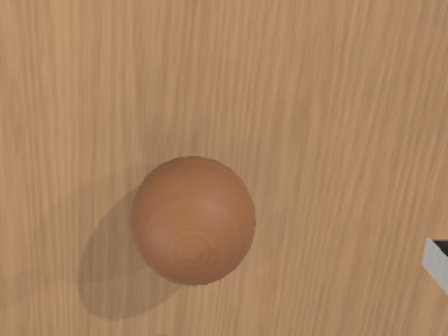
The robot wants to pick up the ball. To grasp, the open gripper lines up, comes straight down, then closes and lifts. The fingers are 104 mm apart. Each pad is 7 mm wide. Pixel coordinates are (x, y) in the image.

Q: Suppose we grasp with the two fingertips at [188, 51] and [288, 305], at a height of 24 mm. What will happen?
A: A finger catches its edge, and pushes it aside.
